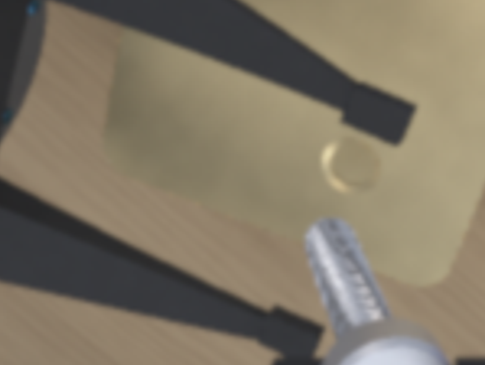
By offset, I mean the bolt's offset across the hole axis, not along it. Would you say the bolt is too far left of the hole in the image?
No

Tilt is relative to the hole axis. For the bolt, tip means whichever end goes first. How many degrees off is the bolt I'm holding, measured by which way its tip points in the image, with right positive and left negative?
-25.4°

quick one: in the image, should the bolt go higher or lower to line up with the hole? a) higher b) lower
a
